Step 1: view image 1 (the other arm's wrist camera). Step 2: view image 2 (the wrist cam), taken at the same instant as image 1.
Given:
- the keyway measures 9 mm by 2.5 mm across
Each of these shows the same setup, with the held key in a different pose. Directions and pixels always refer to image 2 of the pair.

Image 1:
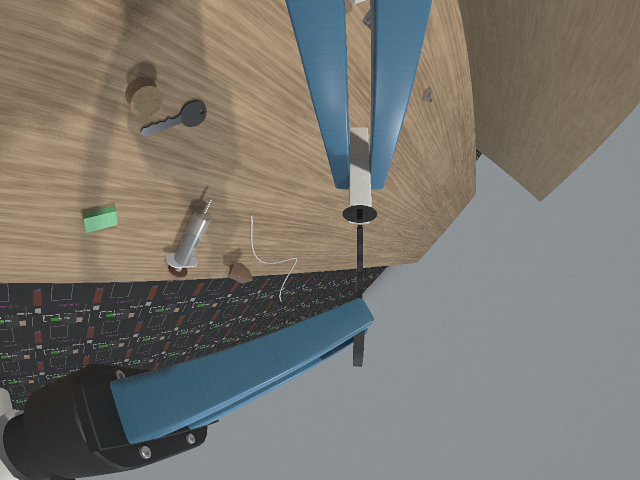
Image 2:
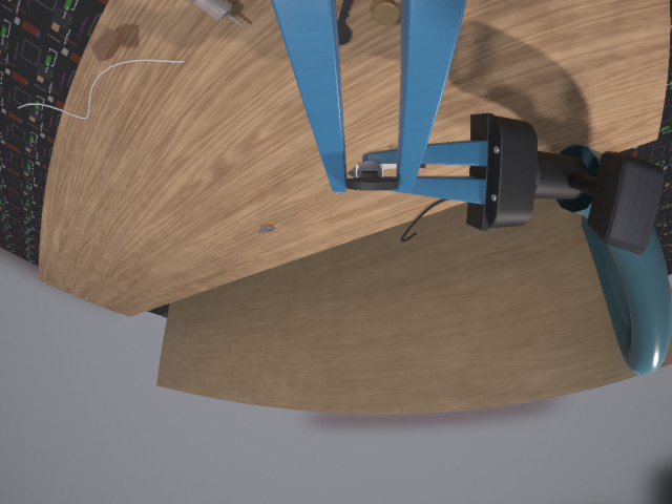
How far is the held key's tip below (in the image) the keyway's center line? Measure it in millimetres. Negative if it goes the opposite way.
0.0
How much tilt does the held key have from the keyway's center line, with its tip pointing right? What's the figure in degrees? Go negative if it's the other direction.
0
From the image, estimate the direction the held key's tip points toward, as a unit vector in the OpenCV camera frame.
[0.09, -0.33, 0.94]
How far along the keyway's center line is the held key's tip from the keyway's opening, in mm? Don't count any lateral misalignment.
5.7 mm

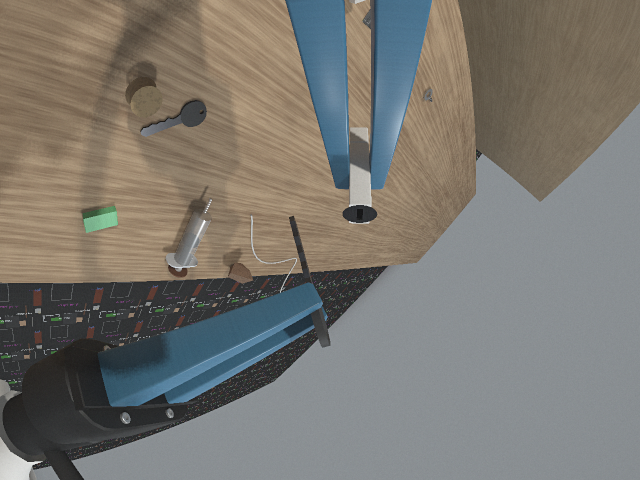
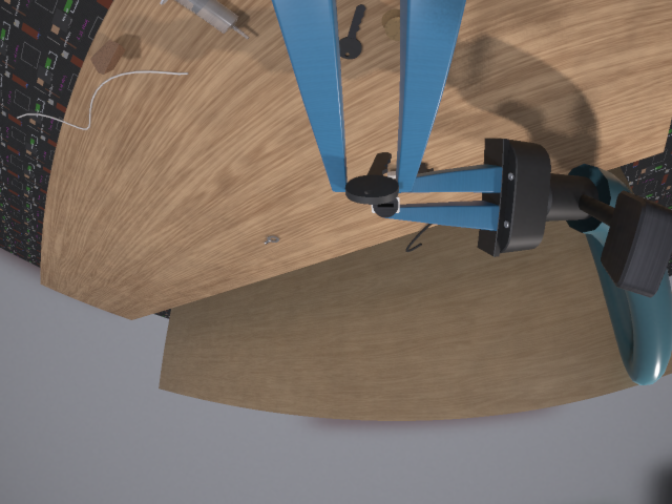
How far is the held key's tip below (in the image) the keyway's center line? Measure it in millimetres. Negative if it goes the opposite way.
-28.6
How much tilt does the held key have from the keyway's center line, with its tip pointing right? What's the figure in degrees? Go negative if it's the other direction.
+11
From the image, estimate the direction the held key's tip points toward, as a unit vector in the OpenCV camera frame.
[0.27, -0.60, 0.76]
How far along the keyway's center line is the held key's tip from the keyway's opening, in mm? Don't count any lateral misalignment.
1.7 mm

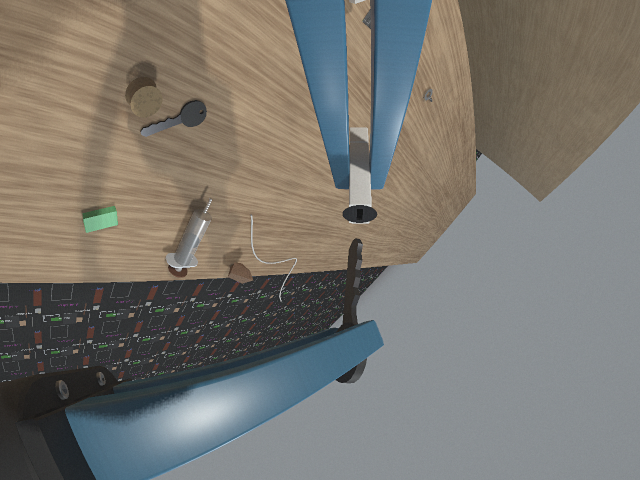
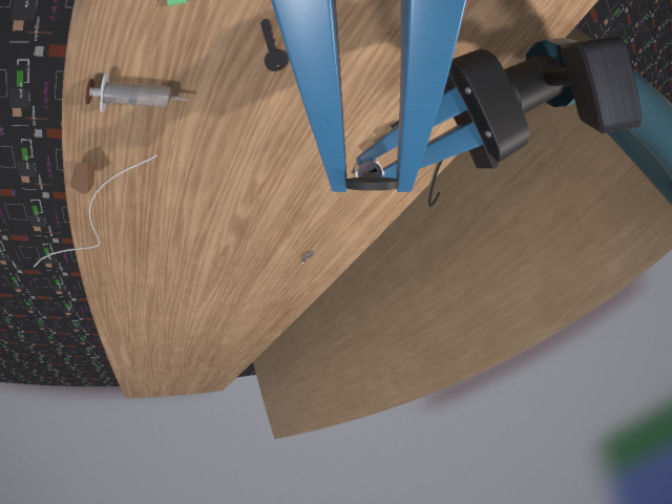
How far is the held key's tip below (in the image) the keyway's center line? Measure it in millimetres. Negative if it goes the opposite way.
-1.1
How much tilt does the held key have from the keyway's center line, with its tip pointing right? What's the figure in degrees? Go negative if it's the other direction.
+2
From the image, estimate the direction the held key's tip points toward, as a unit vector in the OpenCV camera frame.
[0.09, -0.33, 0.94]
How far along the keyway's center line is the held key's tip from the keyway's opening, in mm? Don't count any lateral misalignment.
11.8 mm

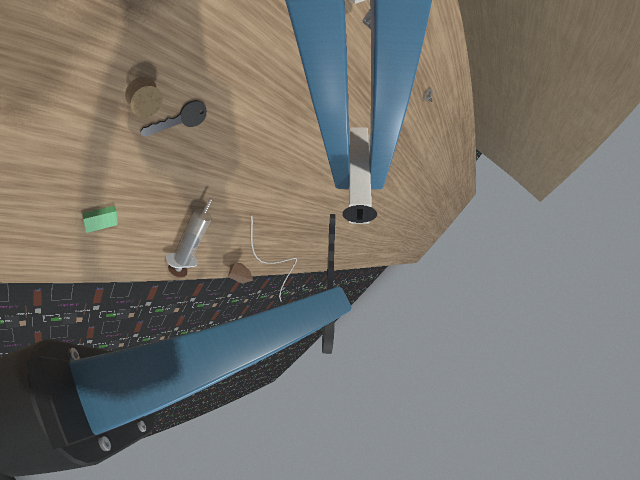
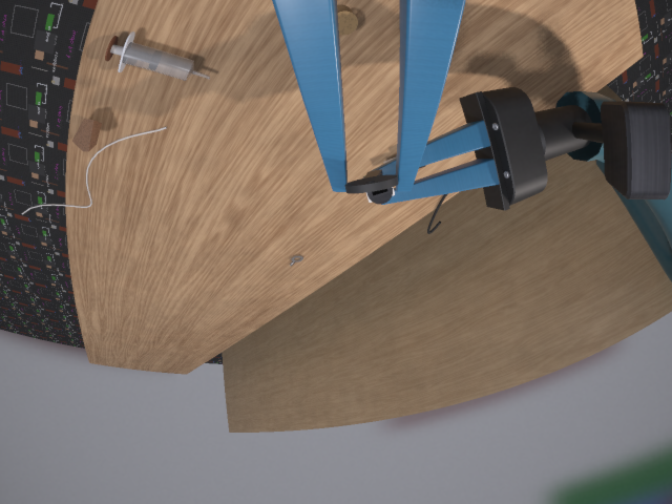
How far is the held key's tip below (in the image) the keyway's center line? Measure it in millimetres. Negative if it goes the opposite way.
-11.1
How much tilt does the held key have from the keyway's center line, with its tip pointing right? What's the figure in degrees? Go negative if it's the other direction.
+5
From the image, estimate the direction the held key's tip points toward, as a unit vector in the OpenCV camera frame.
[0.17, -0.36, 0.92]
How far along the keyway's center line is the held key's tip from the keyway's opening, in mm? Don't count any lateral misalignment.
1.4 mm

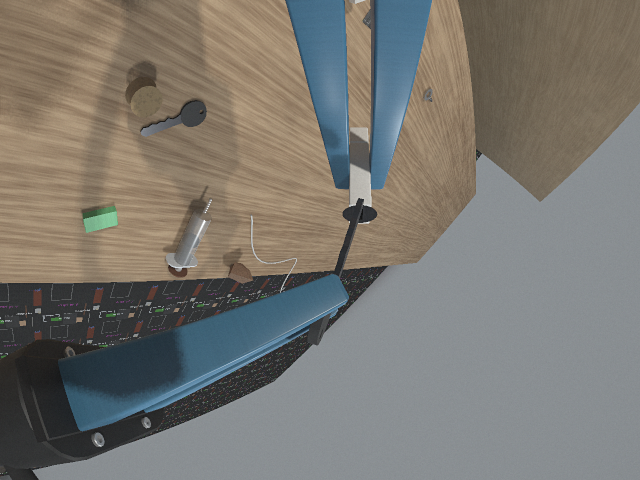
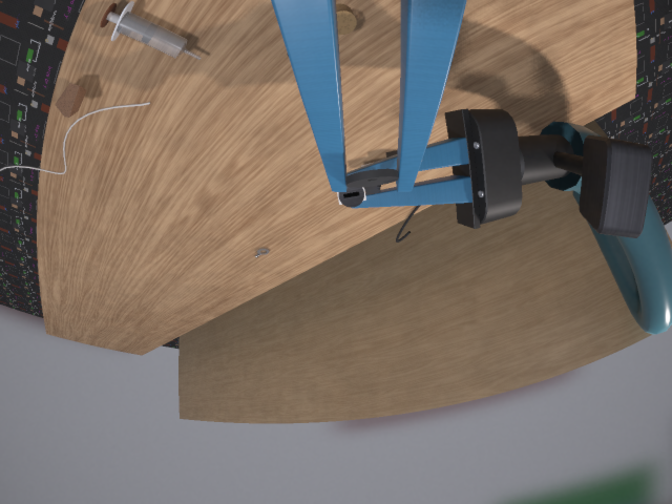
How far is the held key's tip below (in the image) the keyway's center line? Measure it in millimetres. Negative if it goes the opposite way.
-2.1
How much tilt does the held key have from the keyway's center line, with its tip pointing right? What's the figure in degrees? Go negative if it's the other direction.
+6
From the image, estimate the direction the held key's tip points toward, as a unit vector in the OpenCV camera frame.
[0.14, -0.07, 0.99]
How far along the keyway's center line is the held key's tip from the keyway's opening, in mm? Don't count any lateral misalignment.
1.2 mm

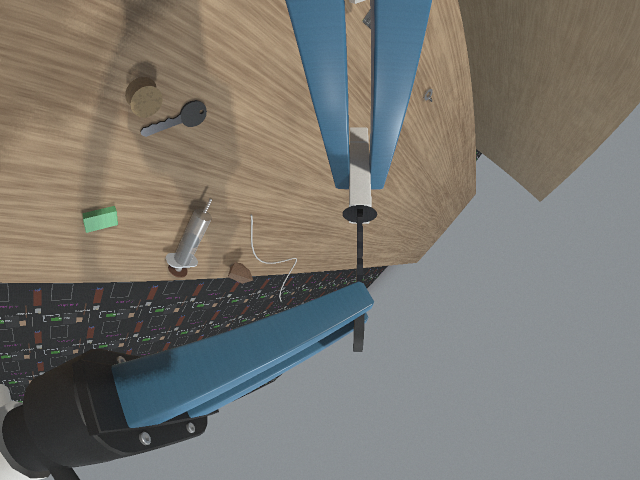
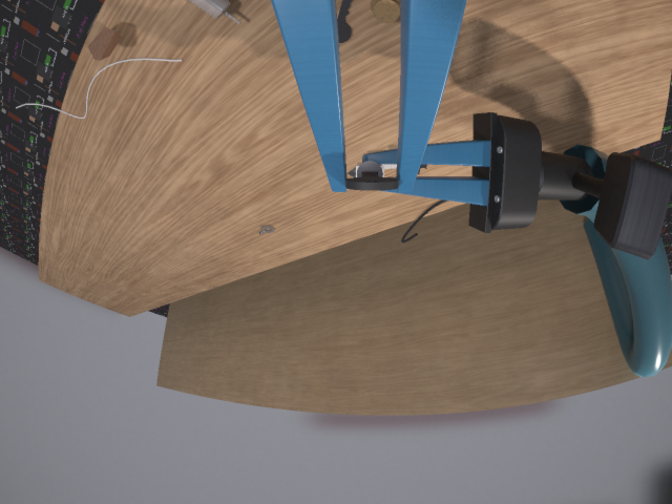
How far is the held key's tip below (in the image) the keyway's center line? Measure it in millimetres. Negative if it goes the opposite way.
0.0
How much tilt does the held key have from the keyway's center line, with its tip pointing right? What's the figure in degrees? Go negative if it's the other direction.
0
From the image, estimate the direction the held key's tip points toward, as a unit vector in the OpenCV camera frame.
[0.09, -0.33, 0.94]
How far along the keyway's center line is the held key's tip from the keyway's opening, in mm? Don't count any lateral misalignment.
0.3 mm
